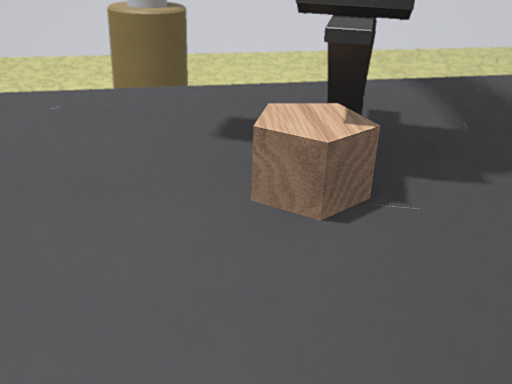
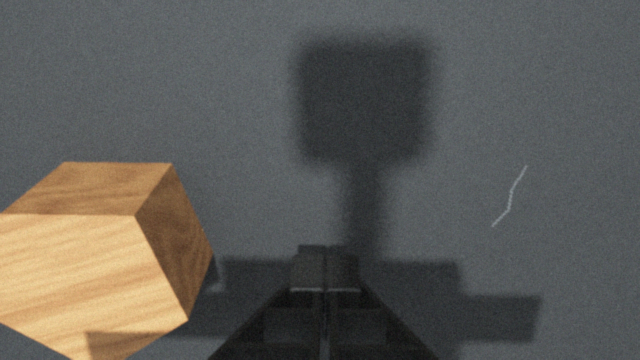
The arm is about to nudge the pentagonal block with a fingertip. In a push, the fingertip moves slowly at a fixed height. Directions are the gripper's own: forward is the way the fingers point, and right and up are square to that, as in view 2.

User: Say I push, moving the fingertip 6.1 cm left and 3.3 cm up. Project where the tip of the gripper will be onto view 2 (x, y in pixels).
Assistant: [109, 178]

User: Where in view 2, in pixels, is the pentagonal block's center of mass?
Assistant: [108, 256]

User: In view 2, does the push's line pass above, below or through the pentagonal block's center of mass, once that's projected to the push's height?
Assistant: Above it

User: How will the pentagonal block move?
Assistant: It slides, and turns counterclockwise by about 25° (seen from above).

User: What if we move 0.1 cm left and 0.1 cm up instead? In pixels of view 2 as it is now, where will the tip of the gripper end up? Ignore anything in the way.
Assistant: [320, 275]

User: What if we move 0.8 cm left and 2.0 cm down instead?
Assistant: [299, 331]

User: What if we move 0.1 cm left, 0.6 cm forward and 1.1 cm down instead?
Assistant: [322, 296]

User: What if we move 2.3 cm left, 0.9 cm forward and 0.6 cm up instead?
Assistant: [253, 245]

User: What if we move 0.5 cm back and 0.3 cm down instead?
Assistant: [325, 297]
